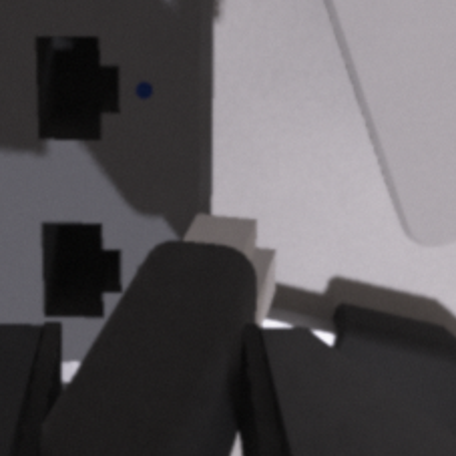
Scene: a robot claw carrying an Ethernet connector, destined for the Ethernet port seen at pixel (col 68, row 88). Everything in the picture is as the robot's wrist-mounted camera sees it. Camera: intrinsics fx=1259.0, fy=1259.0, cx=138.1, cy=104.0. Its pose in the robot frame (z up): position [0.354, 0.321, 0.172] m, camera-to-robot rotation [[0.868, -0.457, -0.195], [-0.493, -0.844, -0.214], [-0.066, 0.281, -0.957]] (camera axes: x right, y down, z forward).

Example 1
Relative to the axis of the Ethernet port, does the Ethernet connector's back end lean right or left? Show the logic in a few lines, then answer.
Tip at [226, 264]
30 mm back along its center line: [166, 396]
If it were straight, that would be at [226, 401]
The difference has a component of 59.9 px left
At about 11.31 px/mm, that's 59.9 / 11.31 = 5.3 mm
Its back end leans asin(5.3 / 30) = 10° that way, so its tip points right
=> left
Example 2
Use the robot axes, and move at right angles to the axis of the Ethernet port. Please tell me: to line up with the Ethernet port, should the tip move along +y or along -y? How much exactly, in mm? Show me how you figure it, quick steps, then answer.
Move right ≈ -21.0 mm, along [0.78, -0.63, 0.00]
Move farther from the camera ≈ -14.3 mm, along [-0.63, -0.78, 0.00]
y: -21.0 × -0.63 + -14.3 × -0.78 = 24.4 mm
=> 24.4 mm +y
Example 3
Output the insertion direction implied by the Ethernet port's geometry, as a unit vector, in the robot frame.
[0.00, 0.00, -1.00]
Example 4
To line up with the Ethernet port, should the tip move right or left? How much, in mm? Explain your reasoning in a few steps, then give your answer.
Tip at [226, 264], Ethernet port at [68, 88]
Gap along the axis ≈ 8.3 mm
Pushed straight in, it lands at [226, 236]
Its miss has a component of 181.4 px right
Scale that way ≈ 8.64 px/mm
Offset = 181.4 / 8.64 = 21.0 mm
=> 21.0 mm left
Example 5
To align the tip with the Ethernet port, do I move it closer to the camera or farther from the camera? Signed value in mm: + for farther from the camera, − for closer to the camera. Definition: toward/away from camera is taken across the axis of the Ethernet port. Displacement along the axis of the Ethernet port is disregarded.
-14.3
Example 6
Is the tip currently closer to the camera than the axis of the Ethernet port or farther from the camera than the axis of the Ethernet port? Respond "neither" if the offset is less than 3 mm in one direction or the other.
farther
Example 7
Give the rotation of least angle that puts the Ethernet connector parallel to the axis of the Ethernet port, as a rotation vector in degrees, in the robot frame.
[5, 9, 0]
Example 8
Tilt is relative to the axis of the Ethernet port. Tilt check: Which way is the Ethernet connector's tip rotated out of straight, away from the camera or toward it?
The tip is rotated 2° toward the camera.
